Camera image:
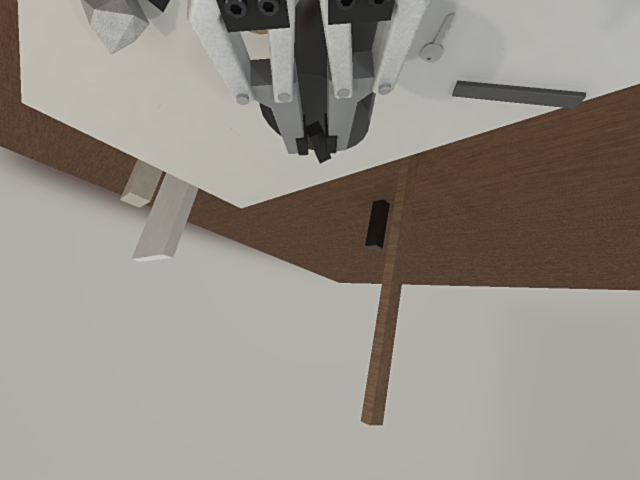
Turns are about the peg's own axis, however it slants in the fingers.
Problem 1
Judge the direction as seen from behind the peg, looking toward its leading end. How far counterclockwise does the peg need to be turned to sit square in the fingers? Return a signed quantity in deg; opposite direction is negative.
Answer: -20
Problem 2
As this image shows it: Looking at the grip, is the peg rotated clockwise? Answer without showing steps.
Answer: No
